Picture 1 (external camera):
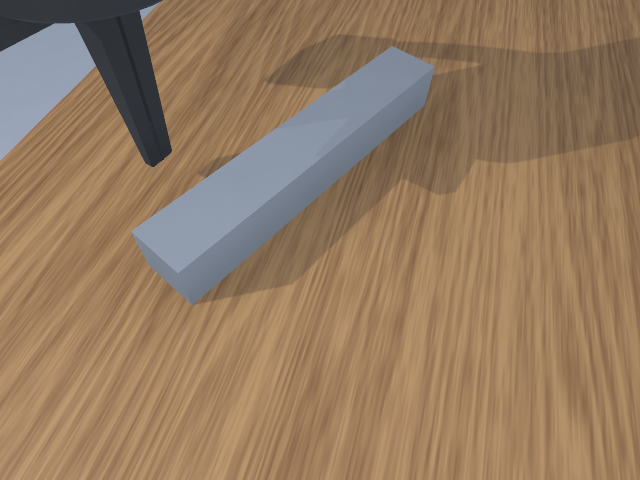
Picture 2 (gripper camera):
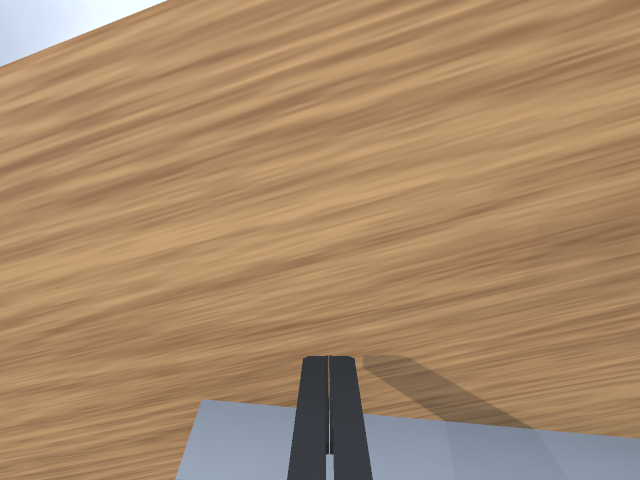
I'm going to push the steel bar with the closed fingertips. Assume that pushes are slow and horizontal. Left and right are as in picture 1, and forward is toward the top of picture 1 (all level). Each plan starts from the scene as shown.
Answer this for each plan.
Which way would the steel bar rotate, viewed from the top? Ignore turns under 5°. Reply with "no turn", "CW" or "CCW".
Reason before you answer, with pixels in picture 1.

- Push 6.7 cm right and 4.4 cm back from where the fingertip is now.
Center of mass: [307, 155]
Path: [159, 158] to [281, 226]
Looking along the push, its line passes 4.7 cm right of the center of mass.
Pushing on the right turns it counterclockwise.
Answer: CCW

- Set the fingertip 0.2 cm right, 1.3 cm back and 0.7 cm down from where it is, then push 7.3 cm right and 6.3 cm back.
Center of mass: [307, 155]
Path: [161, 185] to [294, 291]
Looking along the push, its line passes 6.4 cm right of the center of mass.
Pushing on the right turns it counterclockwise.
Answer: CCW

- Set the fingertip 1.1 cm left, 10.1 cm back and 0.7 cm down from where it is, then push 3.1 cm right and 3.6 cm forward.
Center of mass: [307, 155]
Path: [88, 342] to [178, 269]
The line of the push goes through the center of mass.
That leaves almost no lever to turn it.
Answer: no turn

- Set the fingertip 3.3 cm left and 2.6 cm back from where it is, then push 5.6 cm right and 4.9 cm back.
Center of mass: [307, 155]
Path: [82, 194] to [177, 280]
Looking along the push, its line passes 9.7 cm right of the center of mass.
Pushing on the right turns it counterclockwise.
Answer: CCW

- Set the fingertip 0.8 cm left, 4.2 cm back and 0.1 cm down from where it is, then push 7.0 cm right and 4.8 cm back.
Center of mass: [307, 155]
Path: [124, 221] to [263, 313]
Looking along the push, its line passes 8.8 cm right of the center of mass.
Pushing on the right turns it counterclockwise.
Answer: CCW

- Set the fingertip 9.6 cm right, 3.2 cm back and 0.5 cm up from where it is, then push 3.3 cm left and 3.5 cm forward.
Center of mass: [307, 155]
Path: [339, 201] to [276, 150]
Looking along the push, its line passes 1.3 cm left of the center of mass.
Pushing on the left turns it clockwise.
Answer: CW
